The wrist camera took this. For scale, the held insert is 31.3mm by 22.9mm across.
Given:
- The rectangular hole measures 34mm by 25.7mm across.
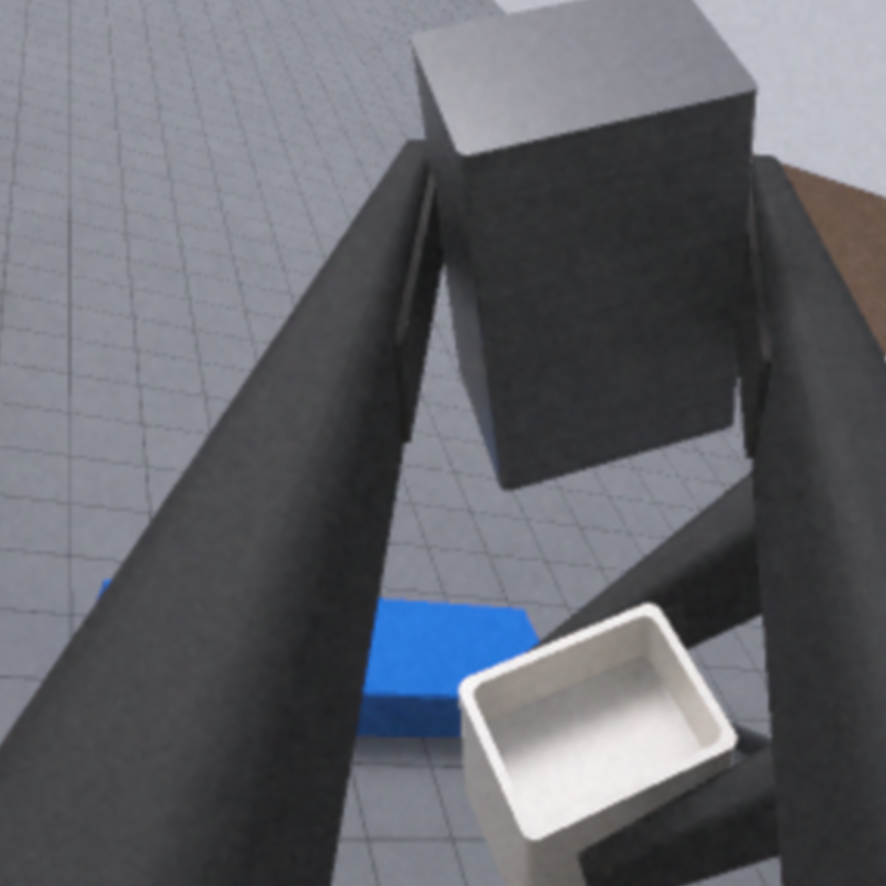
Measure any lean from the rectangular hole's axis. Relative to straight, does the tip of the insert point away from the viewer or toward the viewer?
away

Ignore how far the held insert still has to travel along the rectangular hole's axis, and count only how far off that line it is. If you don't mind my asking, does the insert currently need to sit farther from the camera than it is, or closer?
closer

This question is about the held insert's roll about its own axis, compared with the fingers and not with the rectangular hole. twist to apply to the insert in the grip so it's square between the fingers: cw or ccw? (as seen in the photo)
cw

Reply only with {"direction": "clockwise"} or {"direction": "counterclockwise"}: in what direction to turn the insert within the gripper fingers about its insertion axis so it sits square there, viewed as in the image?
{"direction": "clockwise"}

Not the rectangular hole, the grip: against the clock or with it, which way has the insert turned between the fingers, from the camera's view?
against

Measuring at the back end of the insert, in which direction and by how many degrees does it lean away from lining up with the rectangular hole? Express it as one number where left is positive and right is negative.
+3.7°

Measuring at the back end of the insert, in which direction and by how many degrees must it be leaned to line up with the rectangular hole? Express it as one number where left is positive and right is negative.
-3.7°

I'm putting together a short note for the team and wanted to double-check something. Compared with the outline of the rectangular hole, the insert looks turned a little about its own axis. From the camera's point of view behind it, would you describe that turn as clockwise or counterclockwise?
Clockwise

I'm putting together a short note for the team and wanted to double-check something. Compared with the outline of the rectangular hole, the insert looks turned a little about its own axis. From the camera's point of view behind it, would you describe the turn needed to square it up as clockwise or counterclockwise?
Counterclockwise

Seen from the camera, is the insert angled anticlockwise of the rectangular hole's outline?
No

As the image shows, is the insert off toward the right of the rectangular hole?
No
